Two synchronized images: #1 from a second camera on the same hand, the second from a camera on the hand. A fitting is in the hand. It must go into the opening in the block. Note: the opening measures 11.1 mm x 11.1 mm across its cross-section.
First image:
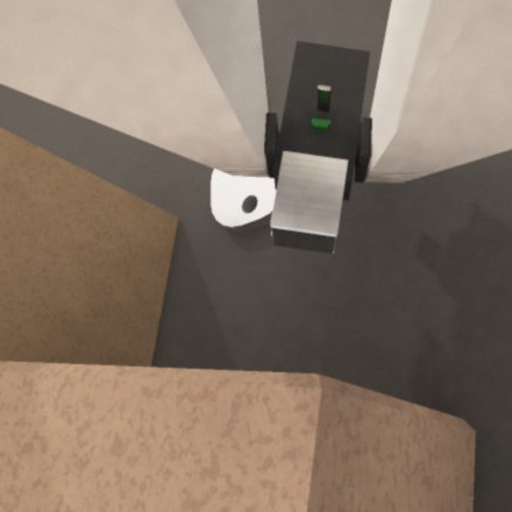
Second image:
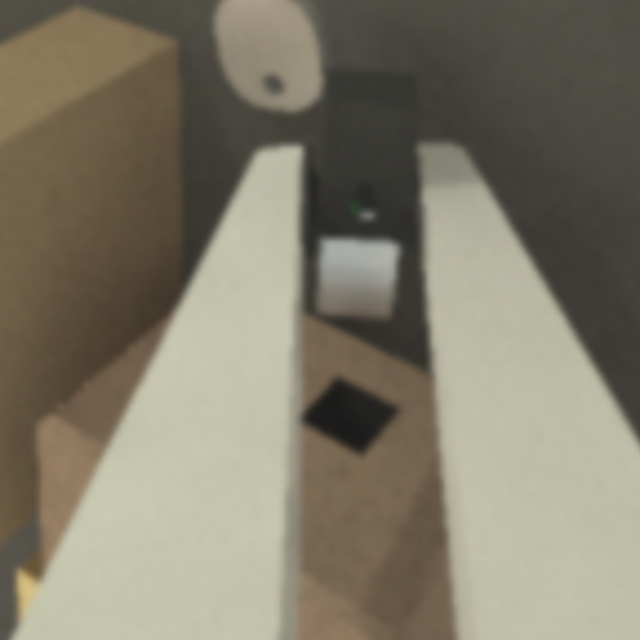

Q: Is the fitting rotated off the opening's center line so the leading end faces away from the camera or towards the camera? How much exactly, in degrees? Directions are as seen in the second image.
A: away, 1°
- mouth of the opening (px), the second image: [349, 414]
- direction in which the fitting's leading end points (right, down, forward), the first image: [-0.13, 0.93, -0.36]
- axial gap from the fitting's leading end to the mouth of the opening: 22.4 mm
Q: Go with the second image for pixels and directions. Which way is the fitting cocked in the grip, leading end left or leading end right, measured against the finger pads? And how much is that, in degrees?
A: left, 6°
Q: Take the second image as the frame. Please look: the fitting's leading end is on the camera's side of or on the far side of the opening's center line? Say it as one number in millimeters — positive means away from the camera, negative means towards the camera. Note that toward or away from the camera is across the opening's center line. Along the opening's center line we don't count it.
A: -2.1
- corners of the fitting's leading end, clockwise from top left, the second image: [319, 268], [385, 272], [388, 318], [318, 313]
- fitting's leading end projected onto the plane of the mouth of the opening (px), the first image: [281, 396]
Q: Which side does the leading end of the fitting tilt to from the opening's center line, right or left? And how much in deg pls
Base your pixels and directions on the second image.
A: left, 1°
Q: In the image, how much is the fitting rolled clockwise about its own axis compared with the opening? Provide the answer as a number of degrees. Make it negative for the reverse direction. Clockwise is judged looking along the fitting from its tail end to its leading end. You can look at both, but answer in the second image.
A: -33
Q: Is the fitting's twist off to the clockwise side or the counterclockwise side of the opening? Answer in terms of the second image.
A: counterclockwise
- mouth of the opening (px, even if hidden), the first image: [287, 398]
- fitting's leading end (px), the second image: [352, 292]
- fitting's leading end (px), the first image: [303, 241]
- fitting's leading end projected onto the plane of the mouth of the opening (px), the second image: [344, 425]
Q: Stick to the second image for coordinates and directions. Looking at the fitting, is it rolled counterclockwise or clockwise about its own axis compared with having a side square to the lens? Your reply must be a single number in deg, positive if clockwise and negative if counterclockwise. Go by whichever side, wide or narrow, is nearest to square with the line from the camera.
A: -5
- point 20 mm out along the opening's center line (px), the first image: [305, 261]
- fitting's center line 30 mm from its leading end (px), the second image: [370, 99]
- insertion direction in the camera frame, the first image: [-0.11, 0.92, -0.37]
